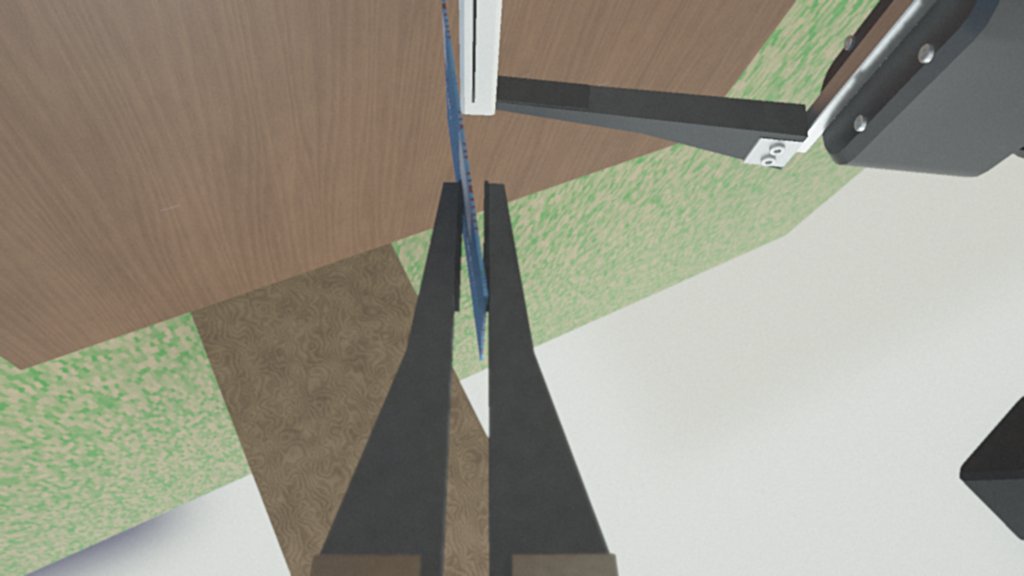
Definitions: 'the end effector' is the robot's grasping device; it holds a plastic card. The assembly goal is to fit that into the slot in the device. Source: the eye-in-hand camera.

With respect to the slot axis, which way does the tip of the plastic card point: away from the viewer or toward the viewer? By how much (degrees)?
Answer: away, 1 degree
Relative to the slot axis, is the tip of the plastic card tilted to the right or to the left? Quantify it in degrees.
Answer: left, 8 degrees
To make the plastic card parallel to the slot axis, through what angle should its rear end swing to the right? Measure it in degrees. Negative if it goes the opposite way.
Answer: -8
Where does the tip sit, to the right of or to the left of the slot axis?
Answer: left
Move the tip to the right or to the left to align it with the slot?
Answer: right
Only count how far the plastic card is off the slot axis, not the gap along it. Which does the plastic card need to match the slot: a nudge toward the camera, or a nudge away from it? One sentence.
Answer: It needs a nudge toward the camera.
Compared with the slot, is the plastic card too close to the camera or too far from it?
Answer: Too far
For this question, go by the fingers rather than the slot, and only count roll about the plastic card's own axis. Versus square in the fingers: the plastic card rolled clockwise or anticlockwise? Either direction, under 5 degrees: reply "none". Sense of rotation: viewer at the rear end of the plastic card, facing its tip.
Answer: none
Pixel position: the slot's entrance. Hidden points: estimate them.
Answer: (474, 48)
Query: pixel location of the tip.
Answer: (446, 65)
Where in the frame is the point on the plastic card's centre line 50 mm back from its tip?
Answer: (466, 210)
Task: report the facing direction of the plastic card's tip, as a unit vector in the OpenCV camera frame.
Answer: [-0.15, -0.92, 0.35]
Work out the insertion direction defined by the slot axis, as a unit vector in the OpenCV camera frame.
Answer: [0.00, -0.94, 0.35]
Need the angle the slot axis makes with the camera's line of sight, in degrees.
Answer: 50 degrees
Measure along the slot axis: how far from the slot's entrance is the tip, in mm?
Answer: 6.2 mm
